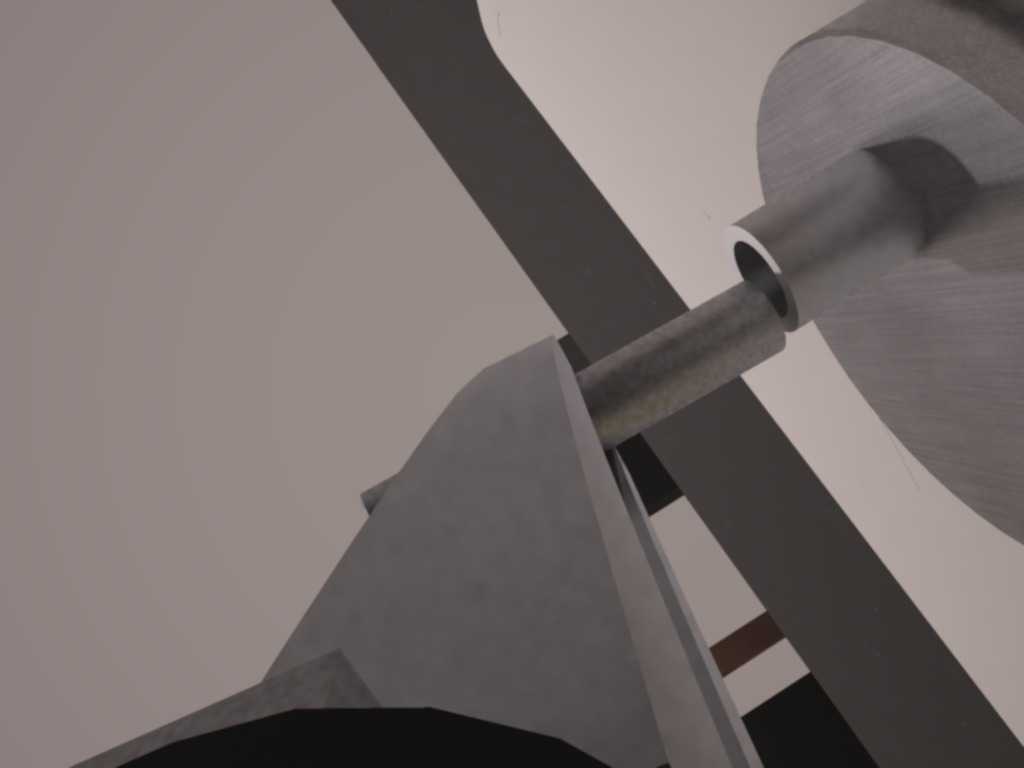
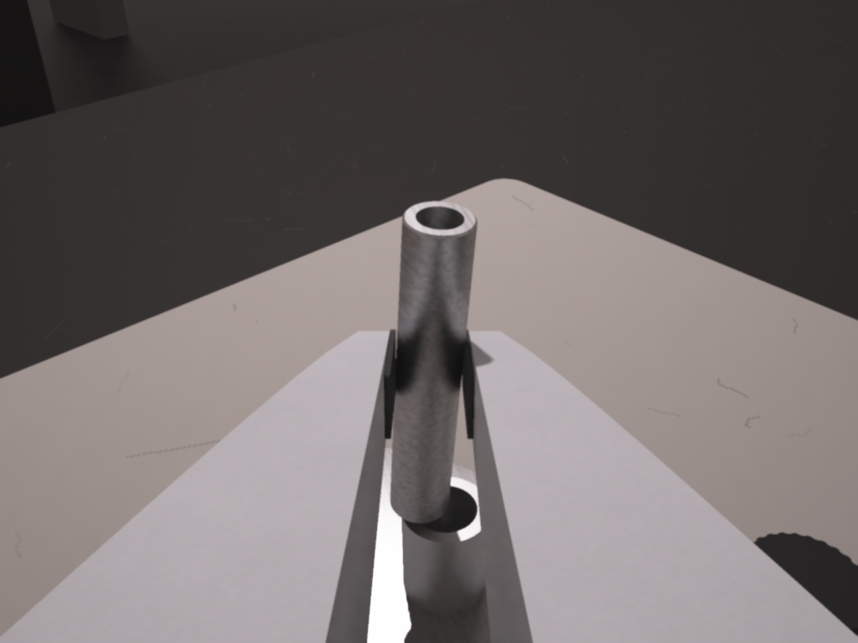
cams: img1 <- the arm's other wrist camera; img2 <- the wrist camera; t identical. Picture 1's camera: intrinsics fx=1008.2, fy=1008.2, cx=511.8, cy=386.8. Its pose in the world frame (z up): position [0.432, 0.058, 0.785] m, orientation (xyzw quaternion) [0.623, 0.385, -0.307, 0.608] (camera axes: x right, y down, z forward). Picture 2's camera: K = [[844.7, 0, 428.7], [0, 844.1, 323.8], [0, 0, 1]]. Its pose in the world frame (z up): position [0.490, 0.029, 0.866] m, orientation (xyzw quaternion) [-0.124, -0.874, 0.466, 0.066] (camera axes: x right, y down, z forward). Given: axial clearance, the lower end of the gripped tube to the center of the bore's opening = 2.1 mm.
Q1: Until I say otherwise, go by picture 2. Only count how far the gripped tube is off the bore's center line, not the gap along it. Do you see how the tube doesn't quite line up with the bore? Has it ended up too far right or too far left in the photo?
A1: It's ended up too far left.
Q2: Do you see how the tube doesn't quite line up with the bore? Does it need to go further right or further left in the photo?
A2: It needs to go further right.
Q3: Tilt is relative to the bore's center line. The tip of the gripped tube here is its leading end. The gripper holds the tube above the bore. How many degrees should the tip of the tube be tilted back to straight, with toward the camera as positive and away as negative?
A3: +2°
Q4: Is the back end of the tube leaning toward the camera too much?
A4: Yes
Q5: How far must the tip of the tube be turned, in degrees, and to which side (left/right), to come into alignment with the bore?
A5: 3 degrees, right
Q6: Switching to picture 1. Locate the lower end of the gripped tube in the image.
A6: [761, 316]
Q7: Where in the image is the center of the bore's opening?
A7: [760, 279]
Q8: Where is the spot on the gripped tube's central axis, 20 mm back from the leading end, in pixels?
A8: [653, 377]
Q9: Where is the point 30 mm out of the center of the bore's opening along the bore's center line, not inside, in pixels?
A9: [596, 380]
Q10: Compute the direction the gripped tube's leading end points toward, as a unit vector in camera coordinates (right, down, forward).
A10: [0.87, -0.48, 0.12]
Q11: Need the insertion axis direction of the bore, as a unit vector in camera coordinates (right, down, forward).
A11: [0.85, -0.52, 0.07]
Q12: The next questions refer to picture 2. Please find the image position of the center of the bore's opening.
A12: [445, 508]
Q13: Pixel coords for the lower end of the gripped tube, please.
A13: [419, 500]
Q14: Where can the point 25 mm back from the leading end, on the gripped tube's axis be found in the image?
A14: [425, 412]
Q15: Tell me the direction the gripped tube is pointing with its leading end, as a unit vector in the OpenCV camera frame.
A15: [-0.06, 0.81, 0.58]
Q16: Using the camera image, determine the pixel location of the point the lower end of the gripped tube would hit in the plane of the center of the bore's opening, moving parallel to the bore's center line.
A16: [419, 507]
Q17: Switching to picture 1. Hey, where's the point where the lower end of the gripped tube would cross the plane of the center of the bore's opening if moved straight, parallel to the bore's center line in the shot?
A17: [772, 309]
